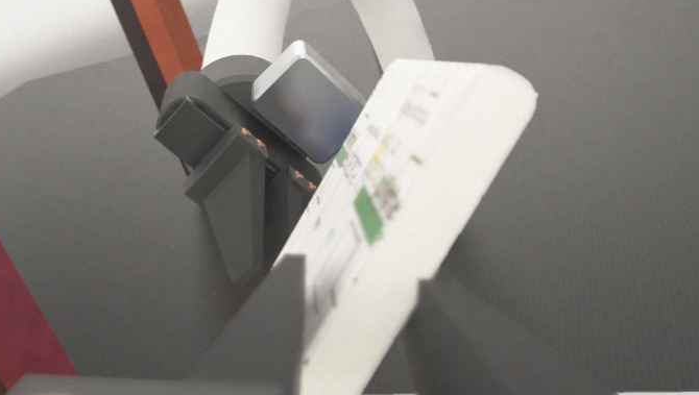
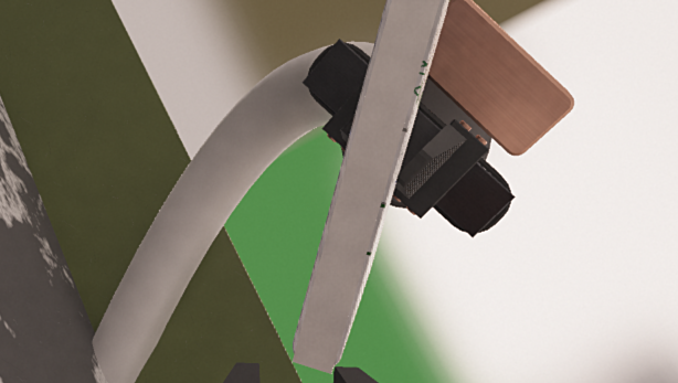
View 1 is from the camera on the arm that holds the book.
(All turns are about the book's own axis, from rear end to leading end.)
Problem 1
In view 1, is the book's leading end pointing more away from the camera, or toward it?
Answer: Away
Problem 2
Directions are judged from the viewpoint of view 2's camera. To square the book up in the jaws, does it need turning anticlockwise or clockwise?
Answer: Clockwise
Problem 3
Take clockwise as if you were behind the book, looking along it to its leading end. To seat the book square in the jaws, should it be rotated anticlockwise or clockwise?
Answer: Anticlockwise
